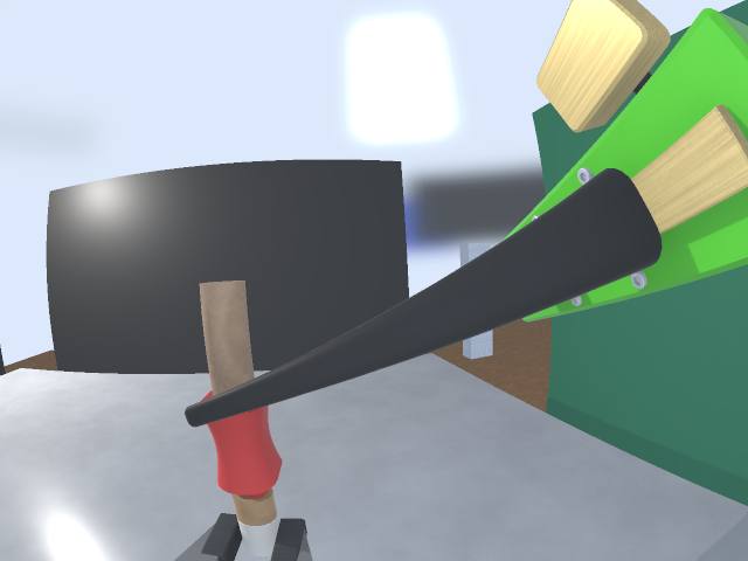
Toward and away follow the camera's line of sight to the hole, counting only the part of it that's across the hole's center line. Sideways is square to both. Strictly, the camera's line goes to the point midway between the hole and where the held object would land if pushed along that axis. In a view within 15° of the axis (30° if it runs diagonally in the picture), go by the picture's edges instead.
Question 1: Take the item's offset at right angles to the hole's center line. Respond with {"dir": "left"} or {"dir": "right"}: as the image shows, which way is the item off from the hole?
{"dir": "right"}
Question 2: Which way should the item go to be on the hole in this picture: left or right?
left
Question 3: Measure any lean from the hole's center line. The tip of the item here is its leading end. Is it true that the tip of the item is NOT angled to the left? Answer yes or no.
yes
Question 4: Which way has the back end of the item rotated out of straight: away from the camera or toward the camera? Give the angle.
Toward the camera, 8°
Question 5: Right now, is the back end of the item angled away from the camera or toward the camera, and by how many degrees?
Toward the camera, 8 degrees
